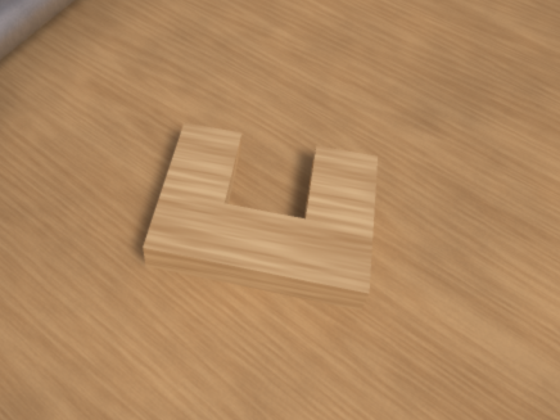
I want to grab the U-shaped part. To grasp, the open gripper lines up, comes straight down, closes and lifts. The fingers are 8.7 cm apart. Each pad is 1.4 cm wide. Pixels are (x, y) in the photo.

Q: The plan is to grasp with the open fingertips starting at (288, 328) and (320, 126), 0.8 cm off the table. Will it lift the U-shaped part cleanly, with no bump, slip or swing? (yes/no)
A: yes
